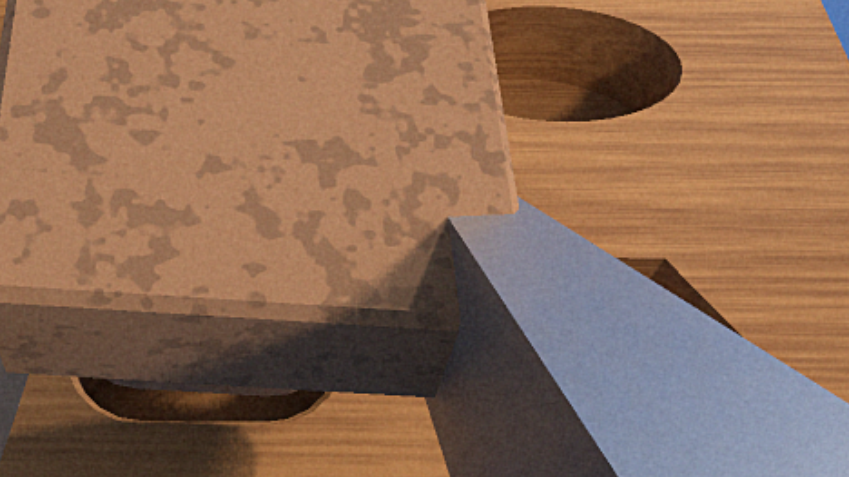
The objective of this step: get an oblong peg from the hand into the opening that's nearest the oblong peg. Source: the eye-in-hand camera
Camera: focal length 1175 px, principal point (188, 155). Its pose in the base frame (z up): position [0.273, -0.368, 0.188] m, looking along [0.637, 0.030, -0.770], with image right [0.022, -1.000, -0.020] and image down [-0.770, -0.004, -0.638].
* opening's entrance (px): (204, 351)
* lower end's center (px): (202, 324)
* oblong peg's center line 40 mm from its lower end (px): (243, 130)
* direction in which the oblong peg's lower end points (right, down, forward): [-0.09, 0.57, 0.82]

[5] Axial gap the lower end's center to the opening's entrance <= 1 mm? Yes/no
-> no
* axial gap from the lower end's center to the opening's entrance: 9.0 mm
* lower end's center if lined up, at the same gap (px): (203, 313)
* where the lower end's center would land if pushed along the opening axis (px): (203, 361)
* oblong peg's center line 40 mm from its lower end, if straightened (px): (198, 103)

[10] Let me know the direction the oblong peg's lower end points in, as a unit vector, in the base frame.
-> [0.08, 0.11, -0.99]

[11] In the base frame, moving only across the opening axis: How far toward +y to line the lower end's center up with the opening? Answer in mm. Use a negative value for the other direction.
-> 0.0

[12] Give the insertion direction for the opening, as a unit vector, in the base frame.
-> [0.00, 0.00, -1.00]

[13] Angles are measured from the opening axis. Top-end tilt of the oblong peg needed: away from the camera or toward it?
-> The top end needs tilting 5° away from the camera.

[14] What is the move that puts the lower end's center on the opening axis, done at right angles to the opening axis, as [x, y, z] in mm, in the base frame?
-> [1.5, 0.0, 0.0]

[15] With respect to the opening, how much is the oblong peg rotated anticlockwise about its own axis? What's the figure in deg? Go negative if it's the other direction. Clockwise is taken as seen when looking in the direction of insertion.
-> 0

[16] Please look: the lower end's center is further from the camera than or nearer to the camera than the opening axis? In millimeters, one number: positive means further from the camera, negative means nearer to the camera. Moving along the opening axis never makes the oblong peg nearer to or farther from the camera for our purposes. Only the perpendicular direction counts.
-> -1.5

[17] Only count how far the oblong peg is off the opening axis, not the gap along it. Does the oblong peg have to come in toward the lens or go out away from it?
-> out

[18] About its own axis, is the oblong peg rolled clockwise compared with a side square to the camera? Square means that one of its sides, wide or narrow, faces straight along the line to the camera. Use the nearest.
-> no

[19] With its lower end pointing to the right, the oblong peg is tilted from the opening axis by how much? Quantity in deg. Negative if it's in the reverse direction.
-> -6

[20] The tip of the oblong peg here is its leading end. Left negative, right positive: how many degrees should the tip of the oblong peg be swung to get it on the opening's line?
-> 6°
